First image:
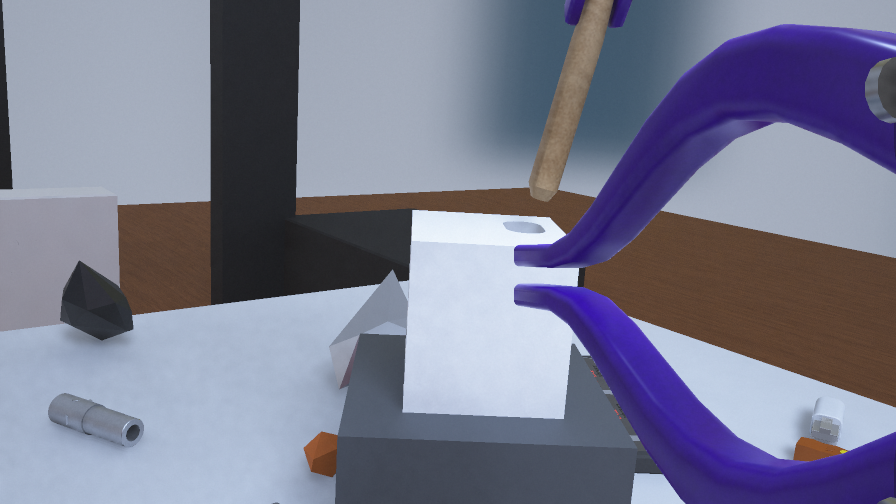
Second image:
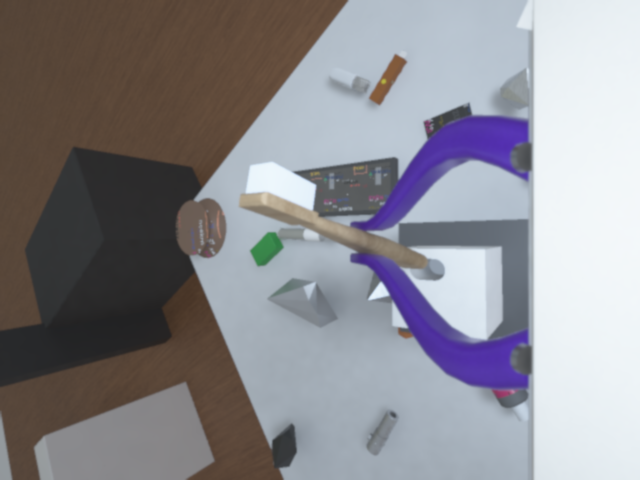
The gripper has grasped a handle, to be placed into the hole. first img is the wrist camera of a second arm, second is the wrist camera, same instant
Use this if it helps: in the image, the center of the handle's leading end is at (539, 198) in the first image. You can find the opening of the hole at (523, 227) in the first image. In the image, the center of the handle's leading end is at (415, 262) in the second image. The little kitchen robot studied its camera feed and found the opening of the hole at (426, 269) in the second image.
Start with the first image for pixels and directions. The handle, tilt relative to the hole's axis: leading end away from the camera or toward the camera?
toward

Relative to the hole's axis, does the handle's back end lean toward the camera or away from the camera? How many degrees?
away, 2°

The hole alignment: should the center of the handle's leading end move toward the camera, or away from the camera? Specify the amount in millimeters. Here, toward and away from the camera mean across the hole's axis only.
toward, 3.9 mm

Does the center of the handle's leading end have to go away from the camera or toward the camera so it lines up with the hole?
toward

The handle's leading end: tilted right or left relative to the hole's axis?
left

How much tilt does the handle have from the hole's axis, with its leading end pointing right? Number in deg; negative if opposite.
-12

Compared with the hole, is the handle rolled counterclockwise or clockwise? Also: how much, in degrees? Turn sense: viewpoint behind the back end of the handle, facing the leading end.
clockwise, 1°

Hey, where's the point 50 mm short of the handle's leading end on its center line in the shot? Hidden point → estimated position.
(586, 42)

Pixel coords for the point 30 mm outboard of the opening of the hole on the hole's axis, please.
(531, 132)

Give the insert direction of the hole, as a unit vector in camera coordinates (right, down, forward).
[-0.06, 0.97, 0.21]

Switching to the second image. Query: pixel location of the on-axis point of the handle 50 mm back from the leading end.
(375, 246)

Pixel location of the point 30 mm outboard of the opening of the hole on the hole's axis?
(406, 274)

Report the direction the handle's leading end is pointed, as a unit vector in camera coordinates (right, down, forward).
[0.58, 0.21, 0.79]

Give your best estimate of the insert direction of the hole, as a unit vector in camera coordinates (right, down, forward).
[0.59, 0.00, 0.81]

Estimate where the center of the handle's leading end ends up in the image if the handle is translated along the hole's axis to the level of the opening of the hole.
(421, 261)

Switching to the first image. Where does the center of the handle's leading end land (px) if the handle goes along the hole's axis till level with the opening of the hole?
(536, 226)

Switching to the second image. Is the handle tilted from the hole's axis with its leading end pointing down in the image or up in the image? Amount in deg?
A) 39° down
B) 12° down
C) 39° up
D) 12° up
B

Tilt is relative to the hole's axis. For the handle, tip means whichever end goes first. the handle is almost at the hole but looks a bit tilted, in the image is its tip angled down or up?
its tip is angled down.
